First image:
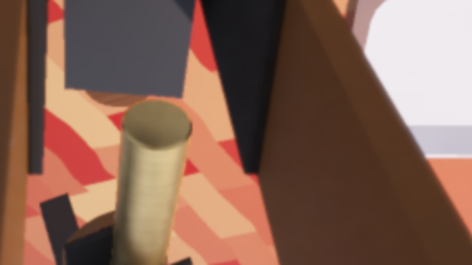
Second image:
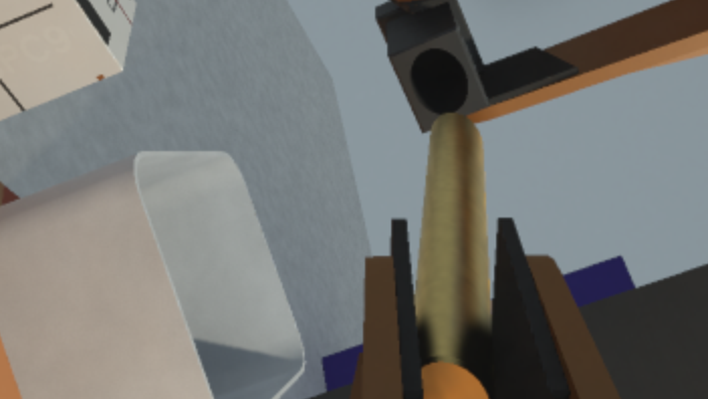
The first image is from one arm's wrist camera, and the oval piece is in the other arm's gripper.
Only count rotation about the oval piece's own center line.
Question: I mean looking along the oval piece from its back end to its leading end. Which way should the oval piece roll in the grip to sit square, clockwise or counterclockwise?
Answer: Clockwise
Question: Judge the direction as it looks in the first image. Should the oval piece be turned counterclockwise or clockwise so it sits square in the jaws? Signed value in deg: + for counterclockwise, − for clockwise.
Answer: 21
